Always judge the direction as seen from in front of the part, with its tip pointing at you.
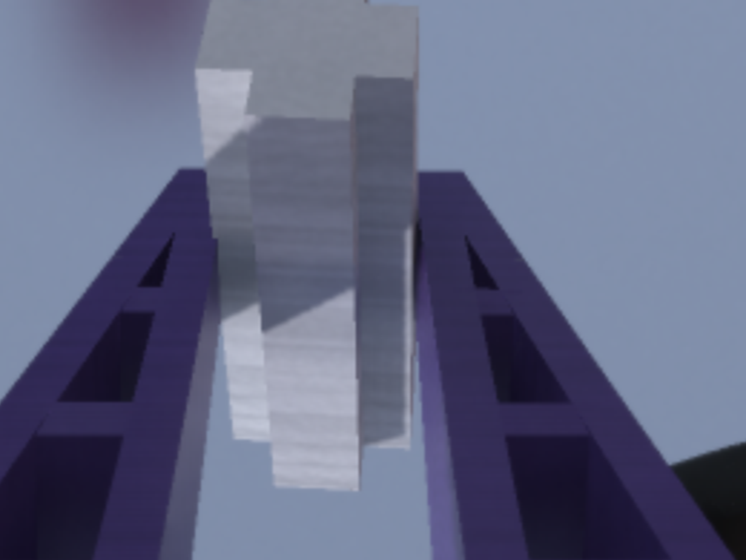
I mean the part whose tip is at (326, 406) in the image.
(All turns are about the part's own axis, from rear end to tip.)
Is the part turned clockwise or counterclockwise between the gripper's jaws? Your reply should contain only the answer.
counterclockwise
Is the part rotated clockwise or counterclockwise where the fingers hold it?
counterclockwise
